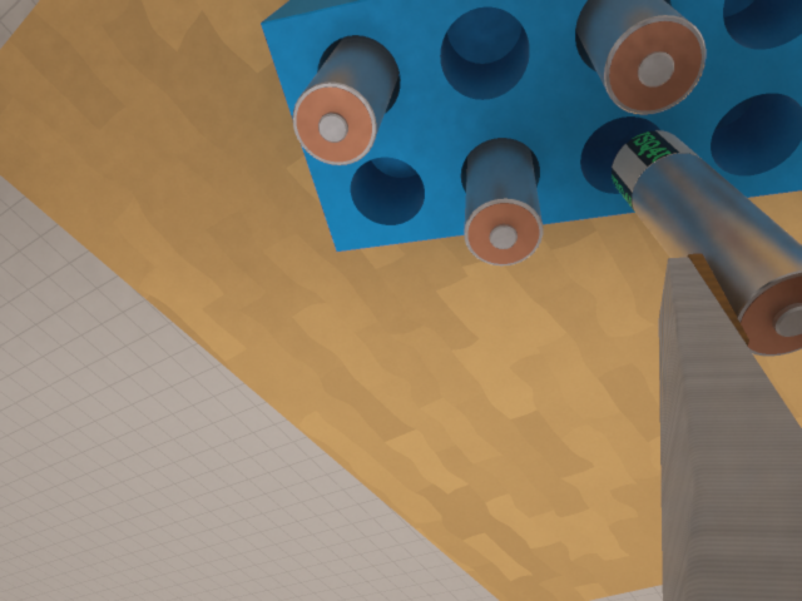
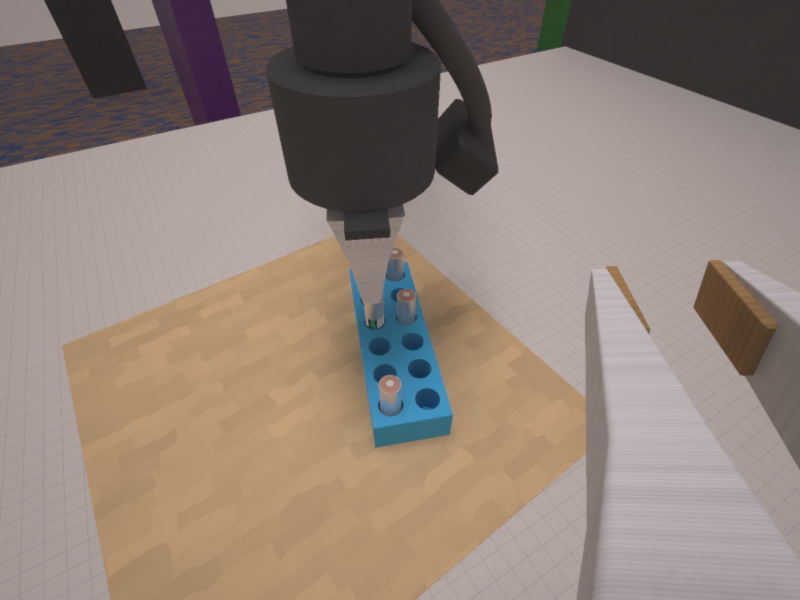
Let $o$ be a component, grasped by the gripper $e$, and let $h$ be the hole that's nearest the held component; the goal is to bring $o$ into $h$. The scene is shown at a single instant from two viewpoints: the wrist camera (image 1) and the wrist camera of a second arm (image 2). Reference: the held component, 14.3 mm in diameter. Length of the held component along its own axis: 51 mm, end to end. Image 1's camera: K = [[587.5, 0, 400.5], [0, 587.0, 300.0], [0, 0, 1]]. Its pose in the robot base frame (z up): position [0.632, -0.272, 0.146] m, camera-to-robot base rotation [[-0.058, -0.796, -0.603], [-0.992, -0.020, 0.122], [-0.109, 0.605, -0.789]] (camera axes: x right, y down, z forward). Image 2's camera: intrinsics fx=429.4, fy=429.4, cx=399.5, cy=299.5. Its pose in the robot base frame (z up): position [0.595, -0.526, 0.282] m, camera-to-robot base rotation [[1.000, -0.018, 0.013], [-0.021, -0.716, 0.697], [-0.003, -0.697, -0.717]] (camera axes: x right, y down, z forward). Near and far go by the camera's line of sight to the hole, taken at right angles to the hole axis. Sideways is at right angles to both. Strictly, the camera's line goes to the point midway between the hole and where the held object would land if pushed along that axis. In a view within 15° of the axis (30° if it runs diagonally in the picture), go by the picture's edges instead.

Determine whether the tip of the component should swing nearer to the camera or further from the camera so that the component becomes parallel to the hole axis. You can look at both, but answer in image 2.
nearer

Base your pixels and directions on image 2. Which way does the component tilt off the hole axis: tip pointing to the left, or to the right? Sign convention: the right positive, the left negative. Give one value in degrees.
-0.6

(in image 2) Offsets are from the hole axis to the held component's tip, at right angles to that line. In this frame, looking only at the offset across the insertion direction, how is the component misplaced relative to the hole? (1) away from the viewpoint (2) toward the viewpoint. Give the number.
2
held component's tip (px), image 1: (647, 164)
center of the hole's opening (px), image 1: (622, 156)
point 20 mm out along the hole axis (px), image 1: (643, 202)
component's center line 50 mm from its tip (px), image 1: (791, 317)
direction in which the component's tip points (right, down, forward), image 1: [-0.04, -0.58, 0.81]
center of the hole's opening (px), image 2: (374, 321)
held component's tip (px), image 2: (374, 321)
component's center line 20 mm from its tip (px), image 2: (374, 306)
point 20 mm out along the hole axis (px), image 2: (373, 303)
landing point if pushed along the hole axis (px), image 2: (375, 325)
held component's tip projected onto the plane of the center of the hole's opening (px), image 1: (642, 155)
